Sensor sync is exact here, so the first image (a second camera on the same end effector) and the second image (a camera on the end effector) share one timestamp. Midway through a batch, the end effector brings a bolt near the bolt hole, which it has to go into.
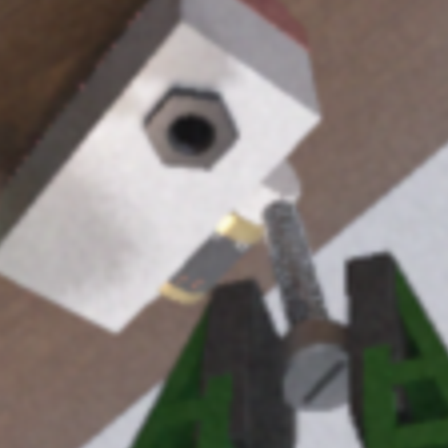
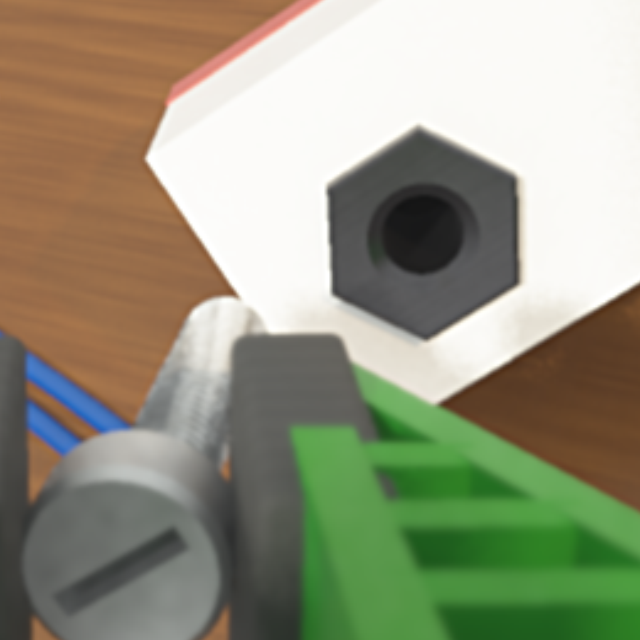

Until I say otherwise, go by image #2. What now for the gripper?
Tilt the bolt's rear end 5° right and 2° up in the image, pivoting on its tip. Move the bolt 14.0 mm right. Then slide it straight in.
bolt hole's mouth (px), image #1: [191, 134]
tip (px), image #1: [279, 214]
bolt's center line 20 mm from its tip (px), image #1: [300, 292]
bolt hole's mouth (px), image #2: [423, 238]
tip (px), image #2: [227, 337]
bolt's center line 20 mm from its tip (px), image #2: [179, 443]
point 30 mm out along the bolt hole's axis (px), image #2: [438, 343]
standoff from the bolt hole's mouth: 29.5 mm
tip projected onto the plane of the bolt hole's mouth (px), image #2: [246, 236]
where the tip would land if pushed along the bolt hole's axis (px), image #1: [267, 113]
